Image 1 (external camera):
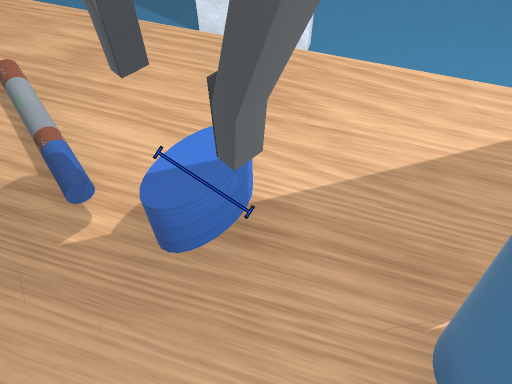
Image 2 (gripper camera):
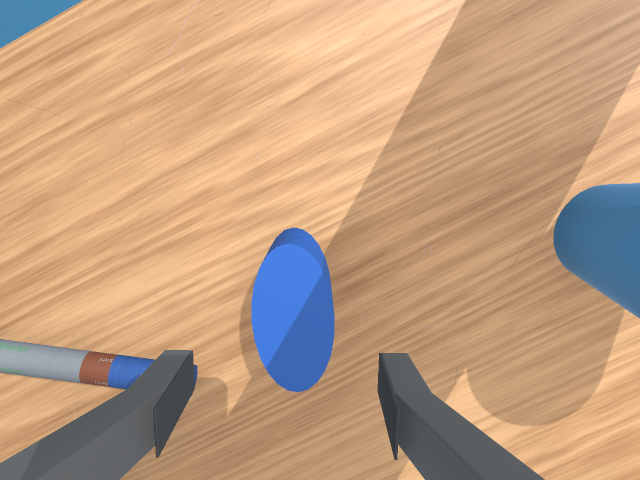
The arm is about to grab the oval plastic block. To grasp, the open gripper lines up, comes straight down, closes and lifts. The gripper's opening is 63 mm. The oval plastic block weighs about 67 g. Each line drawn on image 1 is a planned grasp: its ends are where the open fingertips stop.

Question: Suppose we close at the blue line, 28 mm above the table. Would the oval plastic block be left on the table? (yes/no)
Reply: no
